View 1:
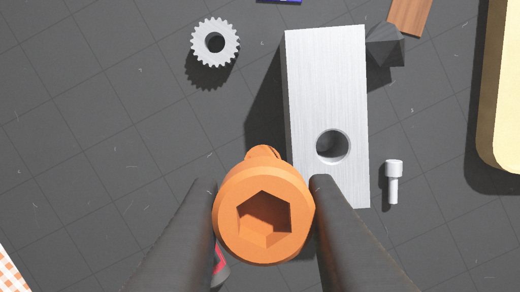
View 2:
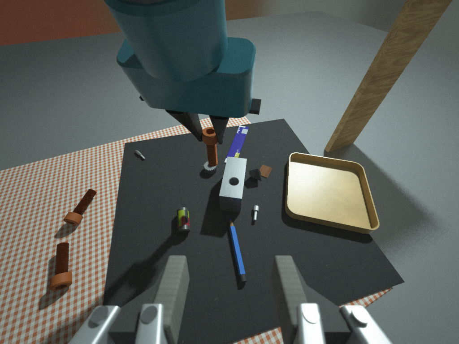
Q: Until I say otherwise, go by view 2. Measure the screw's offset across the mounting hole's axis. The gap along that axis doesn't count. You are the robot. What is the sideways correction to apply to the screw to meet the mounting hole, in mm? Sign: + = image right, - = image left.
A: +36 mm
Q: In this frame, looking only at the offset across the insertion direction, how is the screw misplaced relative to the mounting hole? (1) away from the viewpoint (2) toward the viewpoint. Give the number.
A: 1
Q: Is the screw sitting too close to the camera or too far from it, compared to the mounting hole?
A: Too far
